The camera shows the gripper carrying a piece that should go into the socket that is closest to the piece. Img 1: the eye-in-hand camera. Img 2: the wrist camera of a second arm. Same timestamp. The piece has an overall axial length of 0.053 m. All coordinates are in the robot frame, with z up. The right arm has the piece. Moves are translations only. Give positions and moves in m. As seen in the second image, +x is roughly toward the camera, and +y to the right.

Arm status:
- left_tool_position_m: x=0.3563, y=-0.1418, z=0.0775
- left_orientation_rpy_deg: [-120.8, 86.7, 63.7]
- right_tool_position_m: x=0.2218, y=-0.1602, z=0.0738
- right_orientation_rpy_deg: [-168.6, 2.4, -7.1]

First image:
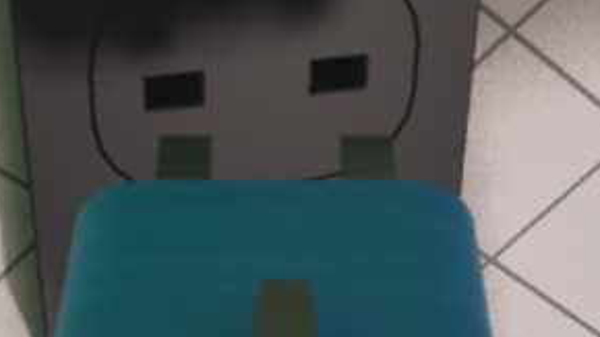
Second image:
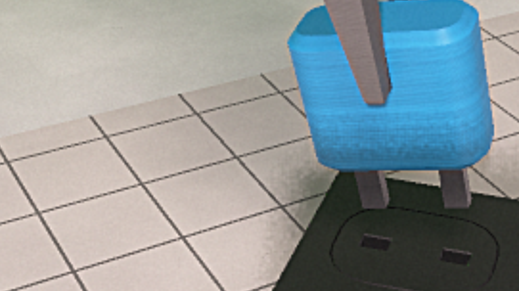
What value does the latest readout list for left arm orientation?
[-120.8, 86.7, 63.7]

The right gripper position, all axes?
x=0.2218, y=-0.1602, z=0.0738
